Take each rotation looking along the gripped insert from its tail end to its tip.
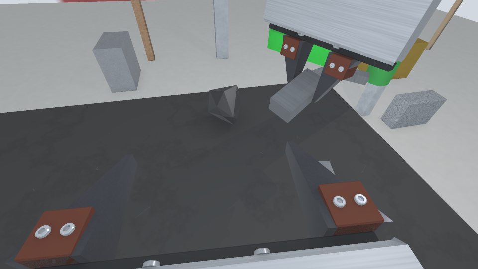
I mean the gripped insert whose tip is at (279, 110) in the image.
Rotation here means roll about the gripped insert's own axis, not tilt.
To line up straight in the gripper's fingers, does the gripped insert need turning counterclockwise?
no
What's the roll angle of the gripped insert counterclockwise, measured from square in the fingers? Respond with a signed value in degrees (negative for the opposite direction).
8.9
